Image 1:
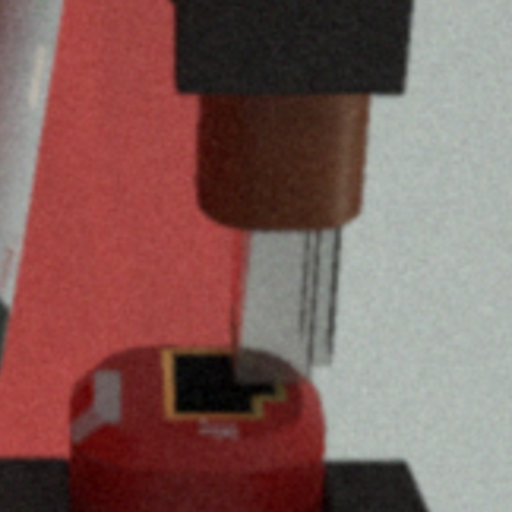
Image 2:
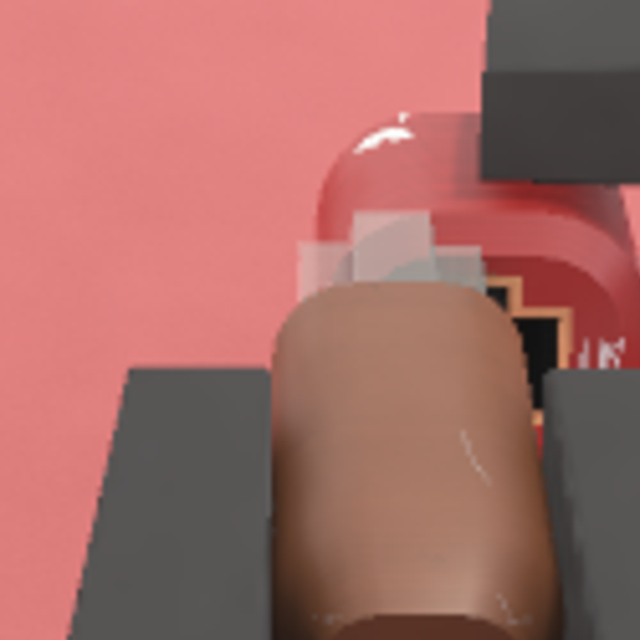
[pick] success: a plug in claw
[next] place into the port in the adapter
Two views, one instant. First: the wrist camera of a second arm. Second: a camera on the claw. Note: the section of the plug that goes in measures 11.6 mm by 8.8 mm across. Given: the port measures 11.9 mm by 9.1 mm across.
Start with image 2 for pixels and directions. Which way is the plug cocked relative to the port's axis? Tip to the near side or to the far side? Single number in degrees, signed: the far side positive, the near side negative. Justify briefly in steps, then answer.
Tip at [388, 289]
30 mm back along its center line: [404, 496]
If it were straight, that would be at [404, 496]
The difference has a component of 0.0 px to the near side
At about 15.73 px/mm, that's 0.0 / 15.73 = 0.0 mm
Its back end leans asin(0.0 / 30) = 0° that way
Answer: 0
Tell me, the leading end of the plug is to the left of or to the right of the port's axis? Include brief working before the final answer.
Tip at [388, 289], port at [466, 365]
Gap along the axis ≈ 0.1 mm
Pushed straight in, it lands at [388, 288]
Its miss has a component of 69.8 px left
Scale that way ≈ 15.29 px/mm
Offset = 69.8 / 15.29 = 4.6 mm
Answer: left
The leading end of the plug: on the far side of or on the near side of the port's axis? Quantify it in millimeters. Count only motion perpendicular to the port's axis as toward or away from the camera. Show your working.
Image 2: tip at [388, 289], port at [466, 365]
Image 1: tip at [268, 355], port at [211, 383]
Let g be the gap along the axis, d the offset away from image 2's camera, and s the offset to the right in image 2
s ≈ -4.6 mm
In image 2 it looks -5.5 mm out along the axis: 0.41 g + 0.91 d + 0.02 s = -5.5
In image 1 it looks 2.7 mm out along the axis: 0.89 g - 0.08 d - 0.45 s = 2.7
Solving: g = 0.2 mm, d = -6.0 mm
Answer: near side, 6.0 mm
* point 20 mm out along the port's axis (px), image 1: [220, 168]
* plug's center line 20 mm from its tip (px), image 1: [280, 145]
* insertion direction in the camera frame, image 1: [0.00, 0.85, 0.52]
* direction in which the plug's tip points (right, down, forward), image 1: [0.00, 0.85, 0.52]
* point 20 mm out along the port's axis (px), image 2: [483, 501]
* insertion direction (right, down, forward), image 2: [0.03, -0.45, 0.89]
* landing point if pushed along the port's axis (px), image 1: [268, 357]
